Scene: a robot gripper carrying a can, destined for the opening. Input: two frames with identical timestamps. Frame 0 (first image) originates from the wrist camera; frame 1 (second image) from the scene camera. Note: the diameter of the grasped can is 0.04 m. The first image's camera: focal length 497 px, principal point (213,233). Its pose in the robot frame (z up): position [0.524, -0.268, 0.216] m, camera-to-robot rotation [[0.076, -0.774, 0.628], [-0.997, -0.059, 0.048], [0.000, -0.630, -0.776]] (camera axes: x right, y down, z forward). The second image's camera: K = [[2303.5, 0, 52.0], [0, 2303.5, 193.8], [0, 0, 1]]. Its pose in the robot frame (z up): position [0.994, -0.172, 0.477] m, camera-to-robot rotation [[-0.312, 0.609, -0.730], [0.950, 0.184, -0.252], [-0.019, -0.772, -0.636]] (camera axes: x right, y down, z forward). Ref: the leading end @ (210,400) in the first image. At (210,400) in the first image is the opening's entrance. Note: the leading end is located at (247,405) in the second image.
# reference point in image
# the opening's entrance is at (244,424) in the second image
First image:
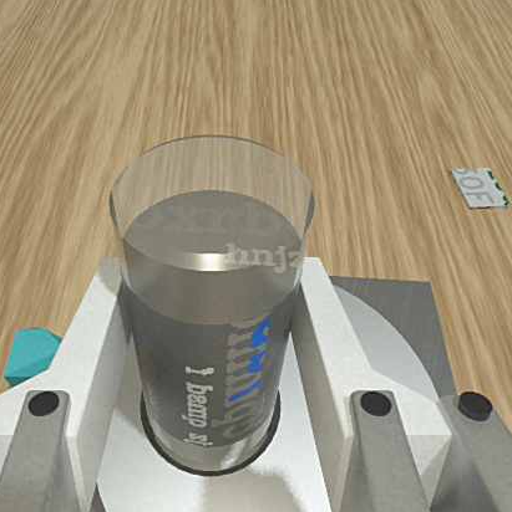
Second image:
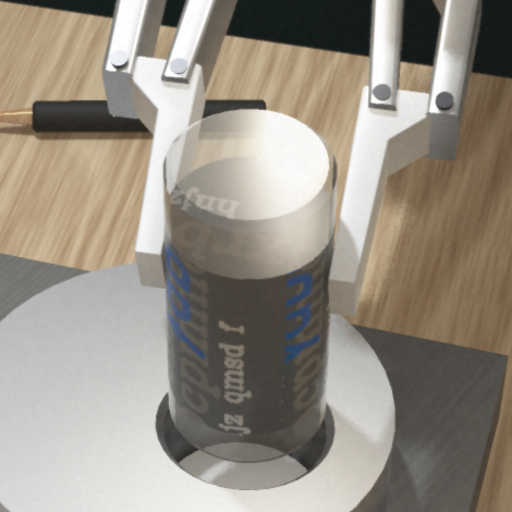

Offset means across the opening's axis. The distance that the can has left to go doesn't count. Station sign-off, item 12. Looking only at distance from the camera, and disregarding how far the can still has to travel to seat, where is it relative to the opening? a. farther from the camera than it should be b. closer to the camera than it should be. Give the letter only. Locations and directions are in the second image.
a
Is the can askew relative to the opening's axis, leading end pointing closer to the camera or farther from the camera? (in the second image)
farther
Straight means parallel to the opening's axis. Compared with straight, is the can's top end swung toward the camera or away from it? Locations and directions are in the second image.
The top end is swung toward the camera.
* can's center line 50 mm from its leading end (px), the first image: (211,304)
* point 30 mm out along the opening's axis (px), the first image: (210,361)
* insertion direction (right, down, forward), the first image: [0.00, 0.63, 0.78]
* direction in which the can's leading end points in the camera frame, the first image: [-0.01, 0.71, 0.70]
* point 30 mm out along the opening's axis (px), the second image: (249,338)
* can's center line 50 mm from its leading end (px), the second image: (248,273)
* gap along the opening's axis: 5.0 mm
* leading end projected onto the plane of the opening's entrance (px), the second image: (246,419)
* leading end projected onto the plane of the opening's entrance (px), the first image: (210,406)
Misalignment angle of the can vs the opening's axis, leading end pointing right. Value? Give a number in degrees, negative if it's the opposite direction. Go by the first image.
-1
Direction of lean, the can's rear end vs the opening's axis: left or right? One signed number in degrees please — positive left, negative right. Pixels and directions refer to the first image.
-1
